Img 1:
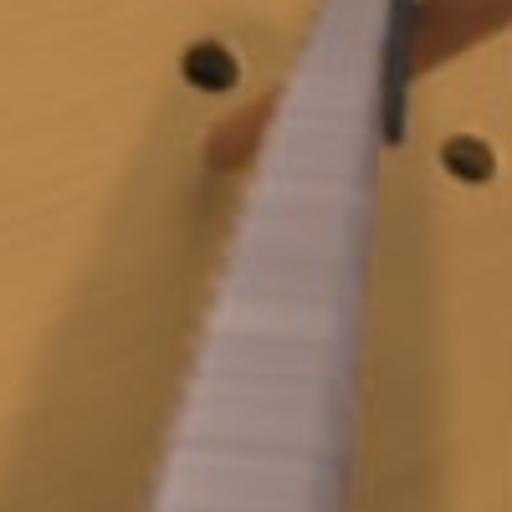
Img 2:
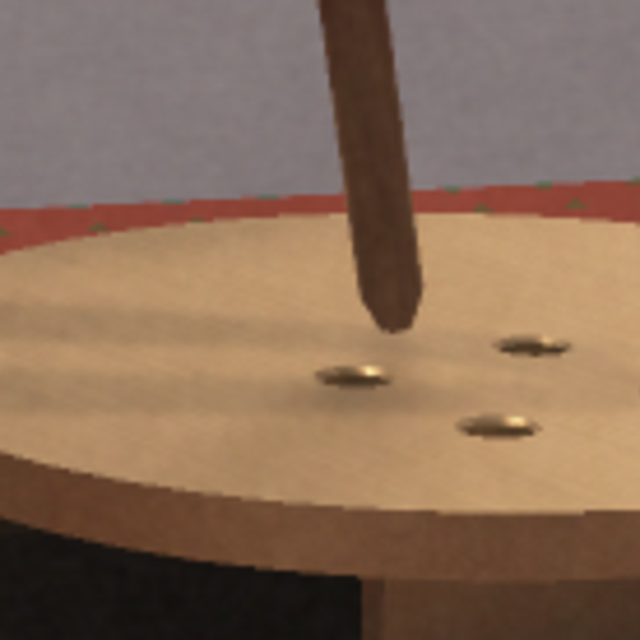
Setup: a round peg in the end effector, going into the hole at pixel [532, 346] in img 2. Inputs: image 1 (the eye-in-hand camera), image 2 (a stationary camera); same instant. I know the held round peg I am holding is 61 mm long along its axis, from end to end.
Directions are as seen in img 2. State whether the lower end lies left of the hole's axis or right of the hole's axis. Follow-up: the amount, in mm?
13.2 mm left
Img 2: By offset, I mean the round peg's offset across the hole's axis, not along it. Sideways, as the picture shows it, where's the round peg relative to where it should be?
Too far left
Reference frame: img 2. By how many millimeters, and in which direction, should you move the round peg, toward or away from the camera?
1.7 mm away from the camera
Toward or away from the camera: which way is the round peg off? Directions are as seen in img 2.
Toward the camera
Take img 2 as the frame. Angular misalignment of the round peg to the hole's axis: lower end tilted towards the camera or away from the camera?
away
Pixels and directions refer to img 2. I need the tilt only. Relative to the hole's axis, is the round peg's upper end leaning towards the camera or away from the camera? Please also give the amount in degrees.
19° towards
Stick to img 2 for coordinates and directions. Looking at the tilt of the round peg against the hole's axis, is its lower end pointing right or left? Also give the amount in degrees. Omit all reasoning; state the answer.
7° right
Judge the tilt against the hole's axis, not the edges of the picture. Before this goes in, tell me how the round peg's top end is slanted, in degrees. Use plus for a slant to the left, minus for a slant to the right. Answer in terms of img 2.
+7°
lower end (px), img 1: [215, 156]
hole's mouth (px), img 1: [212, 64]
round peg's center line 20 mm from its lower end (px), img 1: [320, 96]
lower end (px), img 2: [395, 322]
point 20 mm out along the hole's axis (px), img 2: [538, 142]
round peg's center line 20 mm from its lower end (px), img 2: [371, 142]
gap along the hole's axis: 2.4 mm
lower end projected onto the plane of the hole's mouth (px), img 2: [395, 347]
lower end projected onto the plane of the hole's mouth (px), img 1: [210, 167]
